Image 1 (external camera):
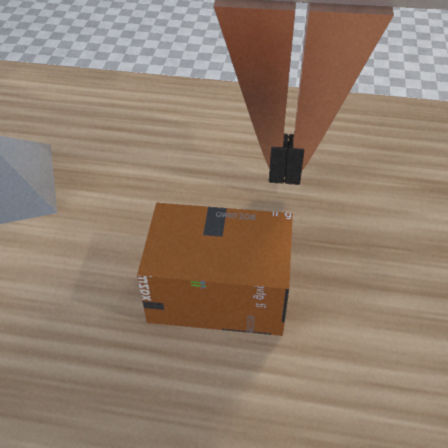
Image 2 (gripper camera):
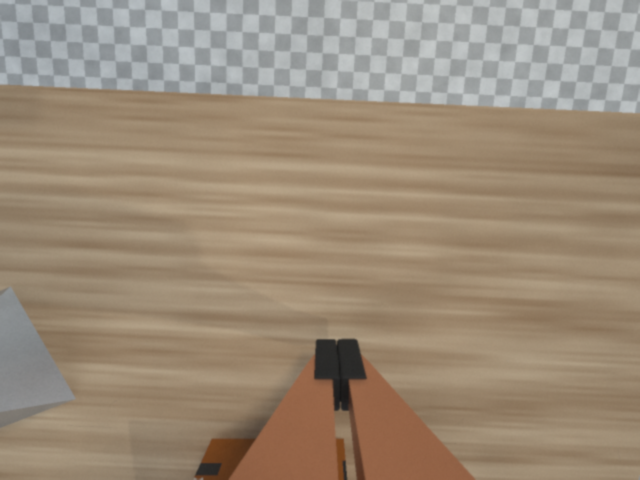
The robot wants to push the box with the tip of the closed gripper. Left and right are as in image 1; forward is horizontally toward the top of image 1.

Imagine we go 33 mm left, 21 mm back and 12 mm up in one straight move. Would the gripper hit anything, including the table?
No
